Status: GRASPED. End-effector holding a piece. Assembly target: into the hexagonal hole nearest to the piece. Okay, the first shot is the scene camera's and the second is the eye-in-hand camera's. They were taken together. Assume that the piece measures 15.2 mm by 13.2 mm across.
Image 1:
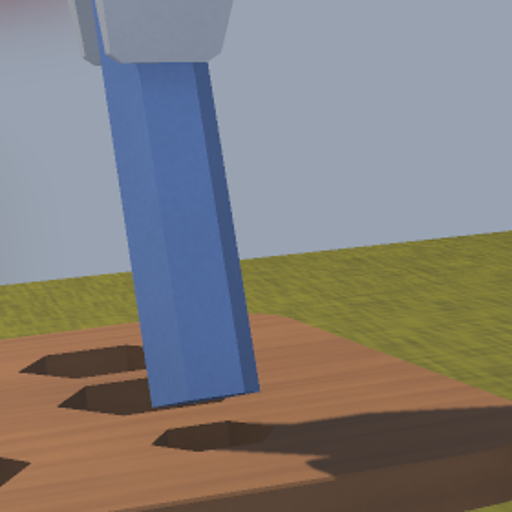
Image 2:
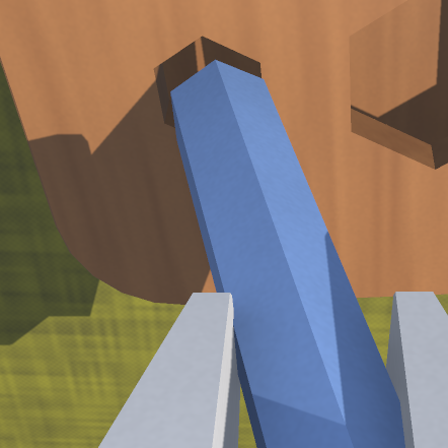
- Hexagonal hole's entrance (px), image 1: [213, 435]
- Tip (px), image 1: [206, 399]
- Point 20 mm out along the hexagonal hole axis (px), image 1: [200, 289]
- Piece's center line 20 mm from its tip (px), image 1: [184, 254]
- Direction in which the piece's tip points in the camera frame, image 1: [0.15, 0.98, -0.16]
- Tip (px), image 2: [219, 110]
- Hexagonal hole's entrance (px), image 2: [210, 93]
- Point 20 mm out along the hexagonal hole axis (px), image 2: [199, 174]
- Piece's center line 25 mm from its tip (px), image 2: [254, 213]
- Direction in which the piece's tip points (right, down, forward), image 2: [-0.23, -0.71, 0.67]
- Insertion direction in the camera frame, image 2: [0.01, -0.74, 0.67]
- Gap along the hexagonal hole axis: 4.7 mm
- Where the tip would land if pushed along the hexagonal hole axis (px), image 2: [221, 93]
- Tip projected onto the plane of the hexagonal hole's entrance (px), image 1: [209, 433]

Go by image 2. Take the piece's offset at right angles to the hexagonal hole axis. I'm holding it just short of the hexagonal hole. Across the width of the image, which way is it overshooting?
To the right.

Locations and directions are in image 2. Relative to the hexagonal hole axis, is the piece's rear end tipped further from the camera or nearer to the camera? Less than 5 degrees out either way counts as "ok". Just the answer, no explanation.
ok

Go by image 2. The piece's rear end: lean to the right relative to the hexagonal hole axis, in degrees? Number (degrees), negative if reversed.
13

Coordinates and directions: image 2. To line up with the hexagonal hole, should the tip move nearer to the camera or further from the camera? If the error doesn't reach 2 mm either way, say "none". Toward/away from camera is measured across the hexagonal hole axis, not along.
none

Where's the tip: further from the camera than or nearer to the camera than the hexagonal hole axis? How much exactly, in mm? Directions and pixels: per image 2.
Nearer, 0.5 mm

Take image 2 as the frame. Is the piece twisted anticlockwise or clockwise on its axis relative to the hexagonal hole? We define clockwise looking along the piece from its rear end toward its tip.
Clockwise

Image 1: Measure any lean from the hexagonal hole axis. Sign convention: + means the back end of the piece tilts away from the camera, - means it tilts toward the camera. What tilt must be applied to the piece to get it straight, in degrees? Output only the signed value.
-13

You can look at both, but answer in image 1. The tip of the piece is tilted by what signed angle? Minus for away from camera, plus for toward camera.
+13°
